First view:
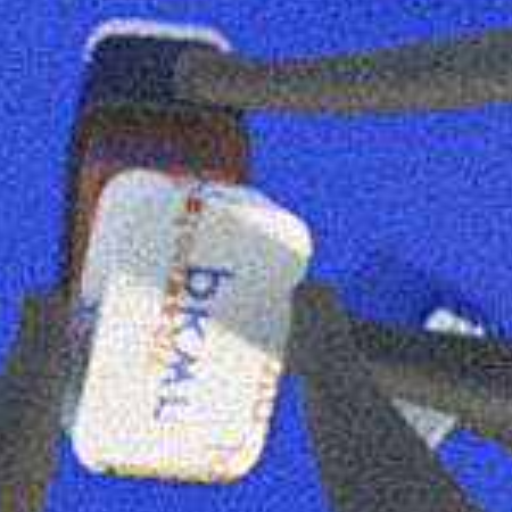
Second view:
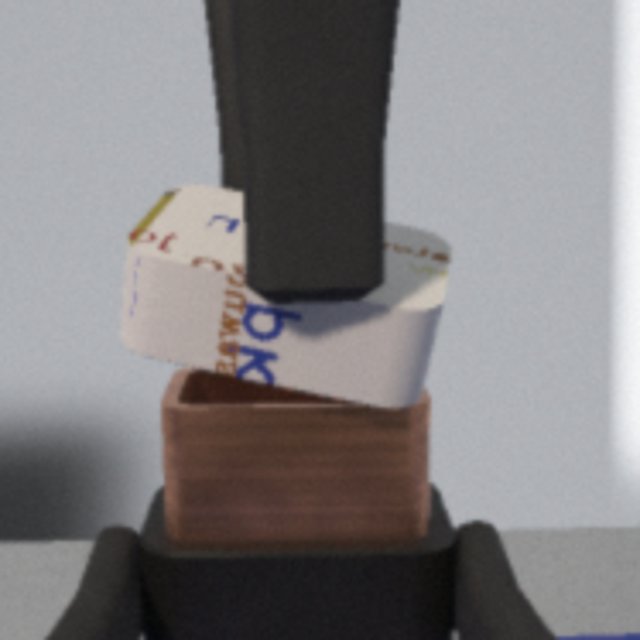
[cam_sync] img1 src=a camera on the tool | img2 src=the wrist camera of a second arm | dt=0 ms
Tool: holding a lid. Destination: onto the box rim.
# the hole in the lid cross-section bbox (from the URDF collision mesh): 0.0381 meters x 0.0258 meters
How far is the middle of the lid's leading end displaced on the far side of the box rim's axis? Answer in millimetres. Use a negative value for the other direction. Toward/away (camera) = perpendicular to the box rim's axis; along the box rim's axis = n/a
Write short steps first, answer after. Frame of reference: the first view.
The first view: leading end at (165, 307), box rim at (149, 272)
The second view: leading end at (282, 336), box rim at (295, 384)
Let g be the gap along the axis, d the offset away from the first view's camera, and s the offset to the right in the first view
s ≈ 2.6 mm
In the first view it looks 5.2 mm out along the axis: 0.45 g + 0.9 d - 0.01 s = 5.2
In the second view it looks 6.8 mm out along the axis: 0.97 g - 0.02 d - 0.24 s = 6.8
Solving: g = 7.7 mm, d = 2.0 mm
Final answer: 2.0
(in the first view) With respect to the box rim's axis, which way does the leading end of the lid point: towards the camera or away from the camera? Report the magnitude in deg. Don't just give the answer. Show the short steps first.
Leading end at (165, 307)
10 mm back along its center line: (185, 330)
If it were straight, that would be at (165, 340)
The difference has a component of 8.1 px towards the camera
At about 6.13 px/mm, that's 8.1 / 6.13 = 1.3 mm
Its rear end leans asin(1.3 / 10) = 7° that way, so its leading end points away from the camera
Final answer: away, 7 degrees
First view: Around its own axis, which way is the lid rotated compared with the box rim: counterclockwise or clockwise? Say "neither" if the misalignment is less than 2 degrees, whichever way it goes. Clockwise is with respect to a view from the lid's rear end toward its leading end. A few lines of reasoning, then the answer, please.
Across its leading end, its midline runs from (135, 431) to (196, 180)
Matched to the box rim, that would run from (155, 431) to (176, 178)
So it's rolled about 9° clockwise
Final answer: clockwise
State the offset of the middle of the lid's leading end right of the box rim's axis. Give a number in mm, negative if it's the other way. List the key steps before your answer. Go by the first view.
Leading end at (165, 307), box rim at (149, 272)
Gap along the axis ≈ 7.6 mm
Pushed straight on, it lands at (165, 284)
Its miss has a component of 16.0 px right
Scale that way ≈ 6.25 px/mm
Offset = 16.0 / 6.25 = 2.6 mm
Final answer: 2.6
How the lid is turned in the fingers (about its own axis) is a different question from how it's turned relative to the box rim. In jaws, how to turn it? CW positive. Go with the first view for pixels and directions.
-15°
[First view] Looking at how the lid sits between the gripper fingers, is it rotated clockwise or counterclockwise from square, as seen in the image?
Clockwise
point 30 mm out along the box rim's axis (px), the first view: (147, 374)
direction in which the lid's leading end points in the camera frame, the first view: [-0.30, -0.16, 0.94]
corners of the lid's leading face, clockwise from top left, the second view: (168, 268), (432, 323), (418, 417), (108, 350)
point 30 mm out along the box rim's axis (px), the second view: (292, 171)
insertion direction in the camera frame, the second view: [0.01, 0.97, 0.23]
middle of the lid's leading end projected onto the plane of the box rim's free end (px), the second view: (282, 389)
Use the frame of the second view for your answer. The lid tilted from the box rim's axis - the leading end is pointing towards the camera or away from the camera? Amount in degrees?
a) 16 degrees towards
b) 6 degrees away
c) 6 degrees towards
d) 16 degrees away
d
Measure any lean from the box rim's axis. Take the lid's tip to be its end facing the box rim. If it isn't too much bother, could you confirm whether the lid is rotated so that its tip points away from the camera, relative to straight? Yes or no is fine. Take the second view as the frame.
Yes
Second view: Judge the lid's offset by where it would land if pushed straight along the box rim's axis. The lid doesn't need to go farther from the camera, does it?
Yes, it does.
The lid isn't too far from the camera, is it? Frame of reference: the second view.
No, it isn't.
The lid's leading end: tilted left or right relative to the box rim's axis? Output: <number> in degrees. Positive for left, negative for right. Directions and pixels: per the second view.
9
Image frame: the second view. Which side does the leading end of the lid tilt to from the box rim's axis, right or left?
left
